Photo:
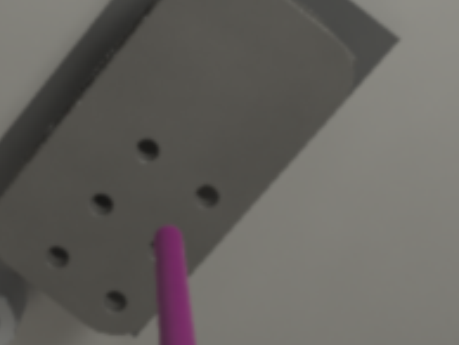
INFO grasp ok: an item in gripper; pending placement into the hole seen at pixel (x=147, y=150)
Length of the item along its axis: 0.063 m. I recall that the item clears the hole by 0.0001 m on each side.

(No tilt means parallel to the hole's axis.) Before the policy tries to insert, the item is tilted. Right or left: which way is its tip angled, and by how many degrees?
Left, 5 degrees
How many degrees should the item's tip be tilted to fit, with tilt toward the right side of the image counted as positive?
5°
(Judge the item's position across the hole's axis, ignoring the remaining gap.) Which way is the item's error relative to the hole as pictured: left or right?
Right
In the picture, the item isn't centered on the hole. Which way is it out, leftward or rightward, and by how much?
Rightward, 9.6 mm
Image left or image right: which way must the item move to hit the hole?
Image left
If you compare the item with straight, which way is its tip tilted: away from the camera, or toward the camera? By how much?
Away from the camera, 2 degrees
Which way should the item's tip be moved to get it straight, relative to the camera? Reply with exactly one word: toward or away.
toward
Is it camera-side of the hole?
No.
